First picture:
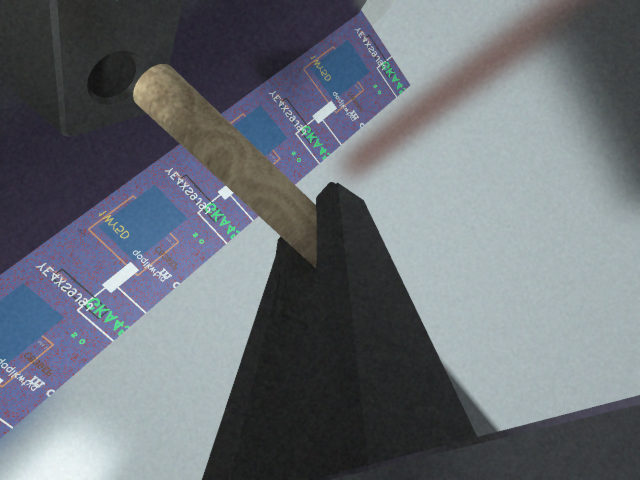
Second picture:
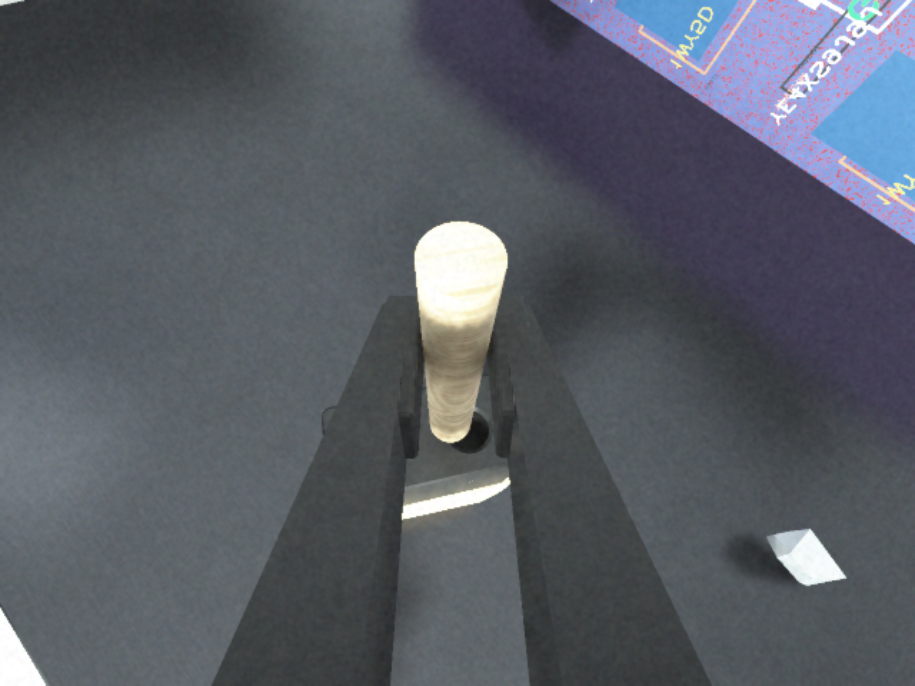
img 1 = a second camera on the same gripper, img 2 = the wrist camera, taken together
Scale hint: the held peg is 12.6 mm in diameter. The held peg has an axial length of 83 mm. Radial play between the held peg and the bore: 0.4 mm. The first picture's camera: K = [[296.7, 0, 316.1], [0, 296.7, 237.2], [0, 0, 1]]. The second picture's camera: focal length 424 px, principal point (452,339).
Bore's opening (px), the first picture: (117,79)
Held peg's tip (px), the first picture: (154,86)
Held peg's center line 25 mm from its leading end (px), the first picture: (231,157)
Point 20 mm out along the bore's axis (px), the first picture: (177,134)
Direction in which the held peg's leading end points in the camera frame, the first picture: [-0.72, -0.68, -0.13]
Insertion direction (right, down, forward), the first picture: [-0.73, -0.68, -0.10]
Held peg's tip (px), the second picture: (450,421)
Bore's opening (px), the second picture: (468,429)
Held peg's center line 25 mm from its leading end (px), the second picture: (451,395)
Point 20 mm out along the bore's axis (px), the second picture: (471,413)
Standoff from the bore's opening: 10 mm
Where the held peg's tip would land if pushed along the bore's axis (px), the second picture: (450,429)
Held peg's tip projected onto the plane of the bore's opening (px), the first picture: (123,57)

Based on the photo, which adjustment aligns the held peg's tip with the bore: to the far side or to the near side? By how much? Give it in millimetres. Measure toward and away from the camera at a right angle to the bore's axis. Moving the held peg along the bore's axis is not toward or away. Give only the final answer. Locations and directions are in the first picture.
3 mm to the far side

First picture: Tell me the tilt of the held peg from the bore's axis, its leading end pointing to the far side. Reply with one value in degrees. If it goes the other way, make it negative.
-2

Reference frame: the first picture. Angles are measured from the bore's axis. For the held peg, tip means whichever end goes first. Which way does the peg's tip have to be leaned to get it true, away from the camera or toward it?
Away

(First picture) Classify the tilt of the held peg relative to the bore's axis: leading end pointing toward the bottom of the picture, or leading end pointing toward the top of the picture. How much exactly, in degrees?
0°

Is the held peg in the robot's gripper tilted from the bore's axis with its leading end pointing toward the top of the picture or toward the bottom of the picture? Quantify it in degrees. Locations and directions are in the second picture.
1° down
